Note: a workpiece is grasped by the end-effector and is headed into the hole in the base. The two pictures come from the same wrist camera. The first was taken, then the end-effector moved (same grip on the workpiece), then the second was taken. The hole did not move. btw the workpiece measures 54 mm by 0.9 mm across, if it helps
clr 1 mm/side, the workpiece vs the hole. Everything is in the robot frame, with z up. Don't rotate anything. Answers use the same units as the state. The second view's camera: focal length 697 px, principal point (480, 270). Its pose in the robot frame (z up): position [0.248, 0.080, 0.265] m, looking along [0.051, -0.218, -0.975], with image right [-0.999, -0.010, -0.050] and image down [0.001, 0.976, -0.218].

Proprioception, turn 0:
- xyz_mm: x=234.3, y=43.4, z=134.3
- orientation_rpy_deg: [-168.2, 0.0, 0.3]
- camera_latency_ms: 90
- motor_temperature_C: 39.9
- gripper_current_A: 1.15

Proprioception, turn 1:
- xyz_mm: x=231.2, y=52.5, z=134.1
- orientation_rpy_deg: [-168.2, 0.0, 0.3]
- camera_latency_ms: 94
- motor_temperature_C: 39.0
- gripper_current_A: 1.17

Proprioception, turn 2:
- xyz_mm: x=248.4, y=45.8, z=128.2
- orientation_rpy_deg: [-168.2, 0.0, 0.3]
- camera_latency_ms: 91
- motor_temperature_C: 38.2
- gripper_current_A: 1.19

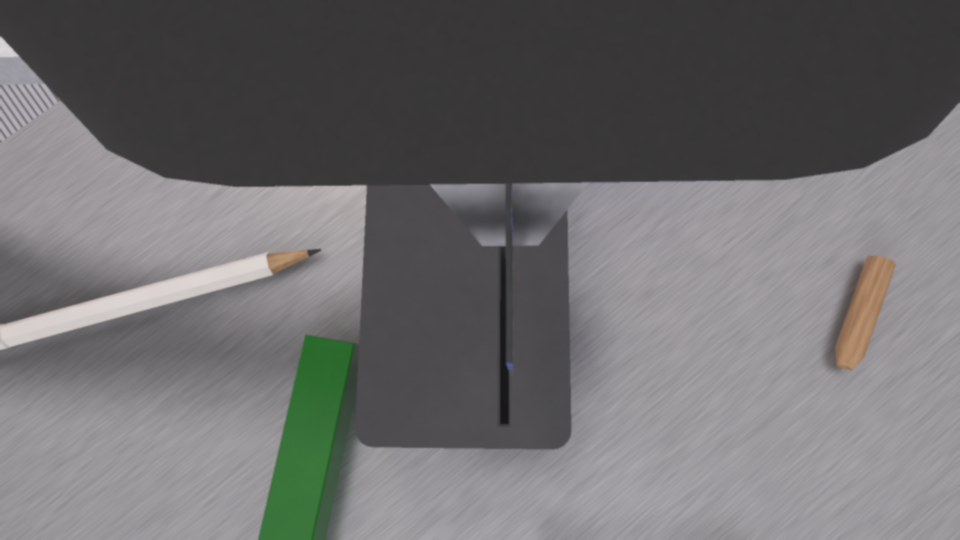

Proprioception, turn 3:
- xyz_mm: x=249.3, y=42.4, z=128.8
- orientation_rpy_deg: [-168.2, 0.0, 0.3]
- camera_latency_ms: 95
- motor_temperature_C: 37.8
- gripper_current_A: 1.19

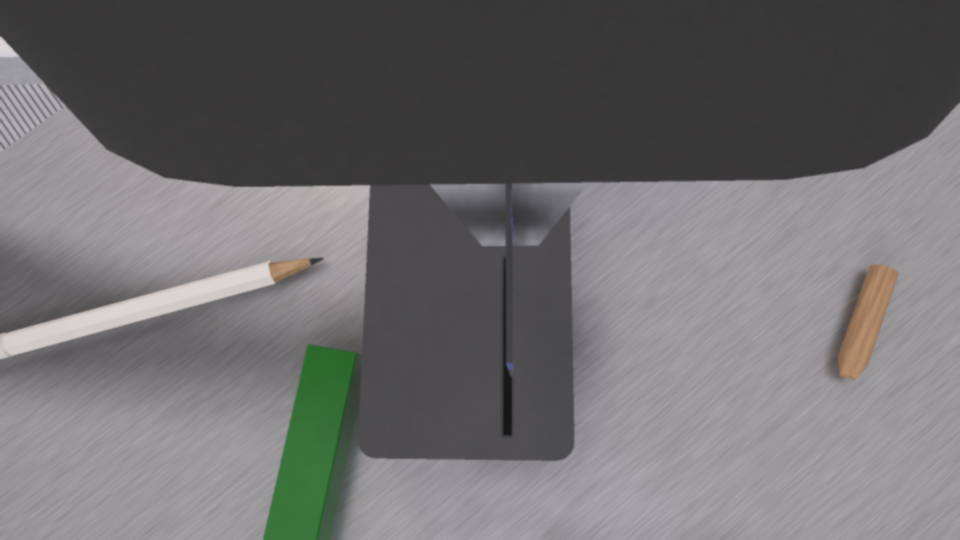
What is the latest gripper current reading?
1.19 A
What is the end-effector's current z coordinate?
128.8
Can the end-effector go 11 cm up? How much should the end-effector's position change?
x=0.0, y=0.0, z=110.0
